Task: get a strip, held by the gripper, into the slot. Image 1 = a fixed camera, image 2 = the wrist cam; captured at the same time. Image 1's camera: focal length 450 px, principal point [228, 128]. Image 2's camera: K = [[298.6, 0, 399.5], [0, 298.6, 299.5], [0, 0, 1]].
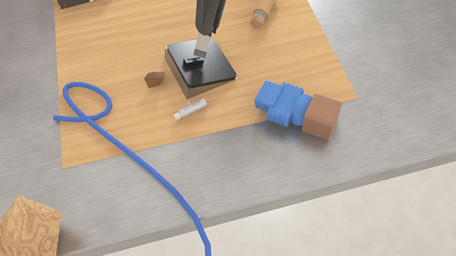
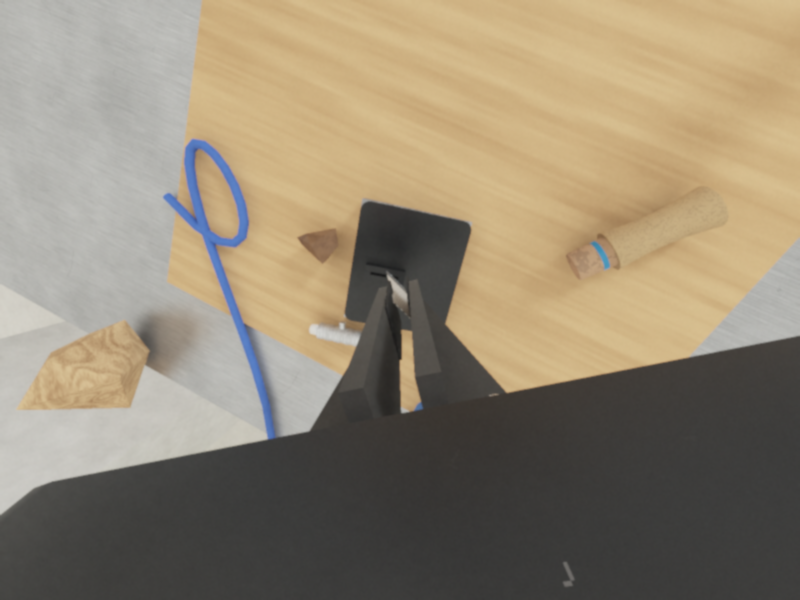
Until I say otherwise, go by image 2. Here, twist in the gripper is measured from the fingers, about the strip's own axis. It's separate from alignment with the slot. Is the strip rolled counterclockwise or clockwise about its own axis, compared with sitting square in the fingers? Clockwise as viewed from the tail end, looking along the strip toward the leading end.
counterclockwise

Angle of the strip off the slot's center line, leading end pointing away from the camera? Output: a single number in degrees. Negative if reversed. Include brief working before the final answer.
Leading end at [395, 279]
50 mm back along its center line: [404, 309]
If it were straight, that would be at [396, 311]
The difference has a component of 2.3 px towards the camera
At about 2.13 px/mm, that's 2.3 / 2.13 = 1.1 mm
Its tail end leans asin(1.1 / 50) = 1° that way, so its leading end points away from the camera
=> +1

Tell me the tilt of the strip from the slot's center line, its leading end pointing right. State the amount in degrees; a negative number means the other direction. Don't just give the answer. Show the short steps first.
Leading end at [395, 279]
50 mm back along its center line: [404, 309]
If it were straight, that would be at [396, 311]
The difference has a component of 7.8 px right
At about 2.29 px/mm, that's 7.8 / 2.29 = 3.4 mm
Its tail end leans asin(3.4 / 50) = 4° that way, so its leading end points left
=> -4

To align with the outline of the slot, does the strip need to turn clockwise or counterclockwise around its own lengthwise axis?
counterclockwise

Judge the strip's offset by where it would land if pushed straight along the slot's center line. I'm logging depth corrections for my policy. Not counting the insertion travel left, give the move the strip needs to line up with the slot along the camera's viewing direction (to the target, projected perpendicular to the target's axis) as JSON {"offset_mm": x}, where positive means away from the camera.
{"offset_mm": -1.5}

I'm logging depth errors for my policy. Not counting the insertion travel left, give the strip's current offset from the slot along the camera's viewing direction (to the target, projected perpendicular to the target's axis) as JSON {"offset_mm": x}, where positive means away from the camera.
{"offset_mm": 1.5}
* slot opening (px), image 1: [193, 58]
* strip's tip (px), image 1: [199, 56]
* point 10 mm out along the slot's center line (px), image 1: [195, 52]
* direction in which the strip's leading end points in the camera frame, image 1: [-0.24, 0.66, 0.71]
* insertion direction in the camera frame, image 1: [-0.19, 0.63, 0.75]
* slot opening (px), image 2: [384, 276]
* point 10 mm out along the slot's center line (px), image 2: [384, 280]
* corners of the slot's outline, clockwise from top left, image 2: [371, 272], [398, 277], [397, 279], [370, 274]
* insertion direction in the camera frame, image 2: [-0.03, -0.34, 0.94]
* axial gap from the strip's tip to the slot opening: 2.4 mm
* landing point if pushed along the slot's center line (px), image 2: [395, 278]
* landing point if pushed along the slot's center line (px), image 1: [199, 58]
